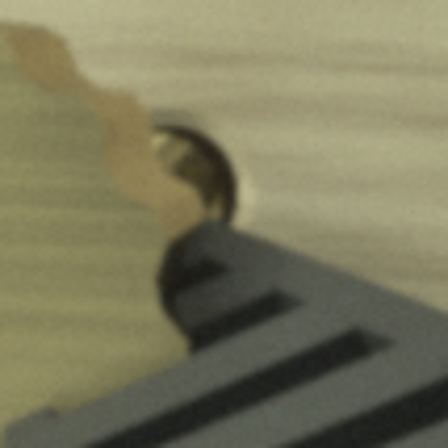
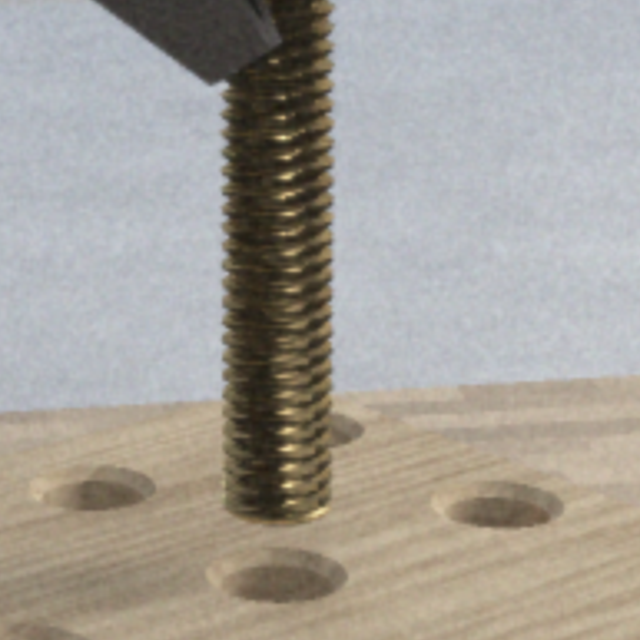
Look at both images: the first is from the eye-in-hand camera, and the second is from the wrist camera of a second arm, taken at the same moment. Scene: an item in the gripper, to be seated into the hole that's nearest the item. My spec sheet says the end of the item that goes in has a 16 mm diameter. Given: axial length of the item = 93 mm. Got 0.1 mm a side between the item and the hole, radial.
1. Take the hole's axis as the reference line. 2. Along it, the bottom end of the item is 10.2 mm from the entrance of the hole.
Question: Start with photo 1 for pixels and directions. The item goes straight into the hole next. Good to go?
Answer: Yes. It's lined up and straight, so guide it straight in.
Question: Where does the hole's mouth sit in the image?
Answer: [167, 194]
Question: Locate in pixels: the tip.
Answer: [151, 201]
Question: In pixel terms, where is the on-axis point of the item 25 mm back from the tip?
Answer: [102, 223]
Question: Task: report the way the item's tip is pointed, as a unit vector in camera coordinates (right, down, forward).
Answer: [0.30, -0.07, 0.95]
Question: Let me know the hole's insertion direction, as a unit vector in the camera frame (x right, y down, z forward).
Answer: [0.30, -0.06, 0.95]
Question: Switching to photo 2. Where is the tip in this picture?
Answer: [277, 507]
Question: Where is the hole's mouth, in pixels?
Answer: [276, 574]
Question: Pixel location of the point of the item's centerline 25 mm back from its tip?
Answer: [277, 338]
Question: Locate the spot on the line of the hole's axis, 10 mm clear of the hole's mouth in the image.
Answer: [276, 508]
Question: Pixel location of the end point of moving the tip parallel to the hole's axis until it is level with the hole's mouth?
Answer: [277, 574]
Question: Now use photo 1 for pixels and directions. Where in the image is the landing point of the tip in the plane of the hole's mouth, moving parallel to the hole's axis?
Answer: [166, 193]
